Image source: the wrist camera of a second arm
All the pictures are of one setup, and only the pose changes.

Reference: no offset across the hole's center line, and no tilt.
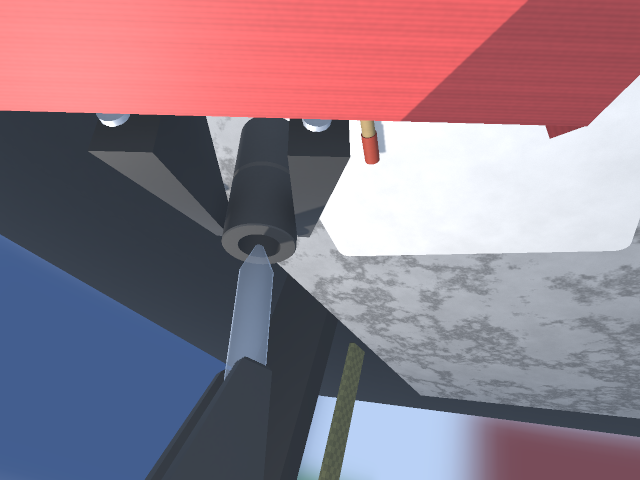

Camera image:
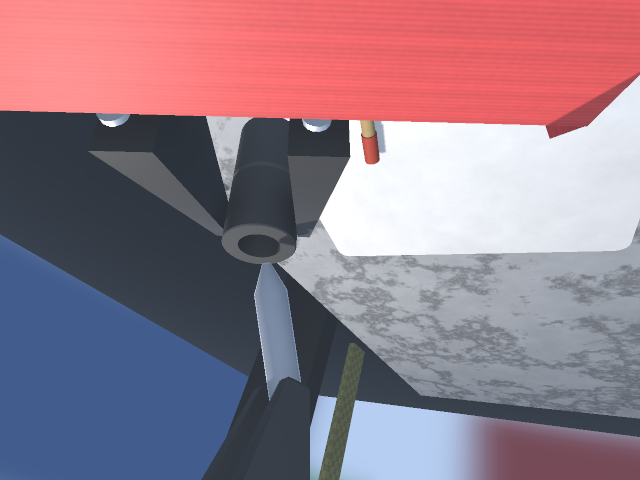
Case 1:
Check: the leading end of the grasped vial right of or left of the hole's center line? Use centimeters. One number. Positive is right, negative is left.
0.3
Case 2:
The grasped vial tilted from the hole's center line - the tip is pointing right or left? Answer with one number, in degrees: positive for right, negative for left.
-14
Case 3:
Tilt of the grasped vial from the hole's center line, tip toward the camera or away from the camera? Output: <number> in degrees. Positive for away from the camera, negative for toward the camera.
-27

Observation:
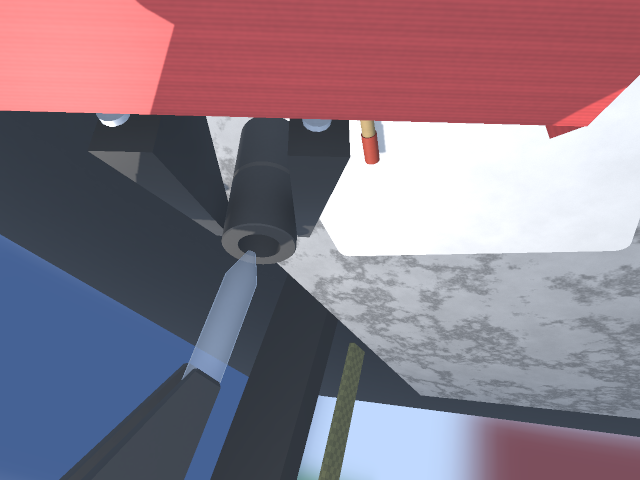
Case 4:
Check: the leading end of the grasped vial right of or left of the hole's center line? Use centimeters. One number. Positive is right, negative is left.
-0.2
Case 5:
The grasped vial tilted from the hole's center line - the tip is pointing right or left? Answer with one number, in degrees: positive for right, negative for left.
14
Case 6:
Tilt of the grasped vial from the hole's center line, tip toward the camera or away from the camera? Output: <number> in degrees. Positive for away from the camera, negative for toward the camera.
-15
